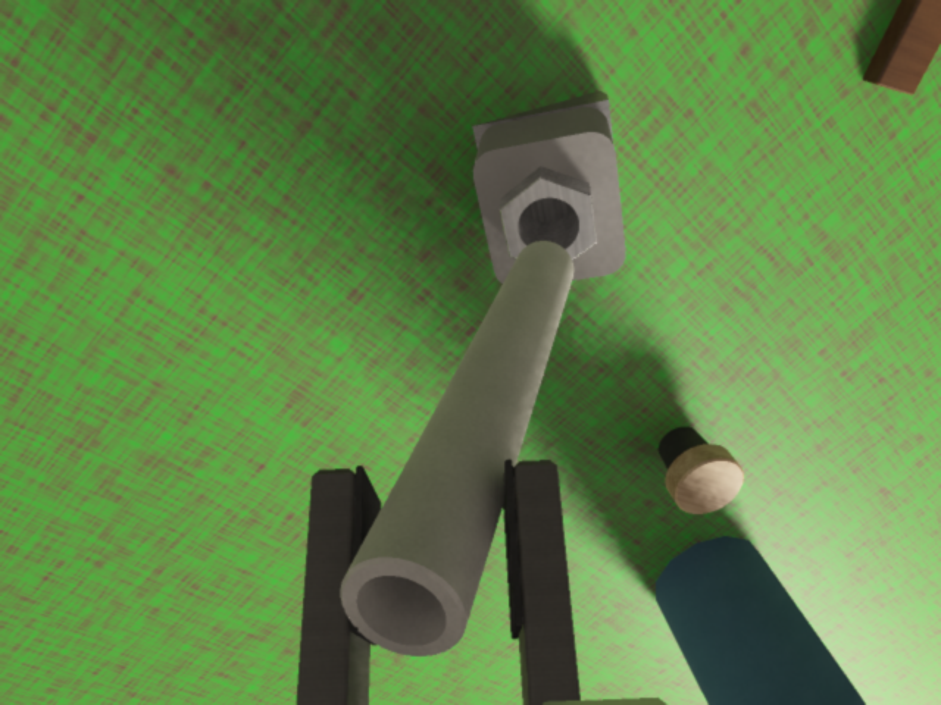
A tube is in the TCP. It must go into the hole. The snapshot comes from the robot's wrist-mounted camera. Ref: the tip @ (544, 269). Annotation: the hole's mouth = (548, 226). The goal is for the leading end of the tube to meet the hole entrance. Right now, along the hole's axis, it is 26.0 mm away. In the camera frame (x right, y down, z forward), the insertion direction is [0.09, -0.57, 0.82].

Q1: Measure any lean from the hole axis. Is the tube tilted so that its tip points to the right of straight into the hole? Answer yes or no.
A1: yes

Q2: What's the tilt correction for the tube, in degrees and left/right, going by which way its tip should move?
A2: 8° left

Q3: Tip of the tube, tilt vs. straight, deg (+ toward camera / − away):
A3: -8°

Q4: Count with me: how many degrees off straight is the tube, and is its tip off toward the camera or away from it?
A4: 8 degrees, away from the camera.

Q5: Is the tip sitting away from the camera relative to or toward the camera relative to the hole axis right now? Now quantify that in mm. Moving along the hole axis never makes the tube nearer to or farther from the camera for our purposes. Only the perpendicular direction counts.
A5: away, 2.0 mm

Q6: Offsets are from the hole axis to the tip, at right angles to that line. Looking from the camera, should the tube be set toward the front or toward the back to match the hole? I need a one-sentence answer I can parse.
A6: It should be set toward the front.
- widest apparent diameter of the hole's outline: 62 px
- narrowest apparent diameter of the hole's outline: 56 px
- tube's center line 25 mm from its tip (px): (531, 300)
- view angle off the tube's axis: 21°
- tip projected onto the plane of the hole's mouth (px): (544, 232)
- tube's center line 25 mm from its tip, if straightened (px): (544, 312)
